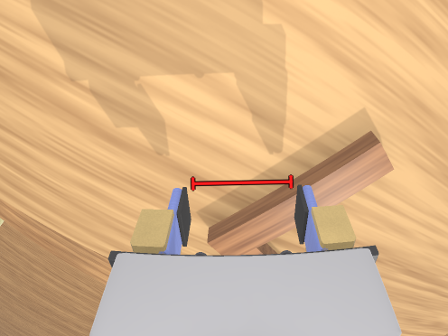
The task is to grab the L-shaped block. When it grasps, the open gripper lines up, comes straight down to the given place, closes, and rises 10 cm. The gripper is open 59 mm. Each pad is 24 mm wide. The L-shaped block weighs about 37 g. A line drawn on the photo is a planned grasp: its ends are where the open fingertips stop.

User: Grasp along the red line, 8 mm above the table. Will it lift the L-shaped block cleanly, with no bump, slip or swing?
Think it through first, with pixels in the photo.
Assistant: Open fingertips: [193, 183] and [290, 181]
Way in: a finger hits the L-shaped block at [295, 194].
Answer: No
